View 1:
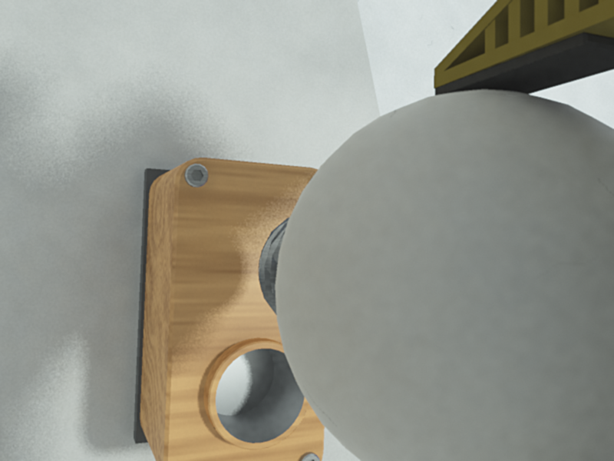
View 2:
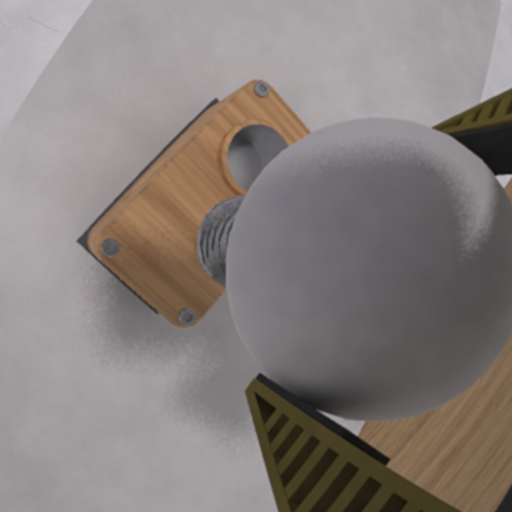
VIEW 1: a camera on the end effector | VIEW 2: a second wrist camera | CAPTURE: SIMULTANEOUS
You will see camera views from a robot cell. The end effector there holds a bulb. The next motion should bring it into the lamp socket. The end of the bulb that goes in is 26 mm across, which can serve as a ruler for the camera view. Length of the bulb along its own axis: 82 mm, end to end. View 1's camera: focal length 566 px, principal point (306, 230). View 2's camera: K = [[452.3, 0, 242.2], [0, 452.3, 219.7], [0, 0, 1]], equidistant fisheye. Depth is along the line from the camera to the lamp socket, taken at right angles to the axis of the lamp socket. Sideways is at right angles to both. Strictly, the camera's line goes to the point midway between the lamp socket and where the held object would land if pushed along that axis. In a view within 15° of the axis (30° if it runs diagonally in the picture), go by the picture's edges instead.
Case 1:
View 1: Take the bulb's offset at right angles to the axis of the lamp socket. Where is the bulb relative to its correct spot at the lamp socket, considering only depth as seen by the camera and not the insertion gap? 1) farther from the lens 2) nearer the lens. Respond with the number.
2

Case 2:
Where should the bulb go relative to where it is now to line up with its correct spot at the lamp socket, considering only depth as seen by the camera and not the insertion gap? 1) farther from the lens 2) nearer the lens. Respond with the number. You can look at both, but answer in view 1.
1

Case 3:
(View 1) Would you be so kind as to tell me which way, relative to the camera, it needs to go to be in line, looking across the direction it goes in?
Away from the camera

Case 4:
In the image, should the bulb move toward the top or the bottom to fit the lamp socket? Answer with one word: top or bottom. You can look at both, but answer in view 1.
bottom

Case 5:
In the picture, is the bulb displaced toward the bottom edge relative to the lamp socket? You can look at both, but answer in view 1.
No

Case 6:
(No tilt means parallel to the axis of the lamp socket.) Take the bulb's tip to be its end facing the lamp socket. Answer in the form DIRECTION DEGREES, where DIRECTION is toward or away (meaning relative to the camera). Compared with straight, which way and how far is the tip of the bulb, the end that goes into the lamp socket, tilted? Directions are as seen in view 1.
away 2.7

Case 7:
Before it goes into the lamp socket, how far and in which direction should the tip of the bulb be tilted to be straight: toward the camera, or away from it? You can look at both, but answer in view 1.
2.7° toward the camera
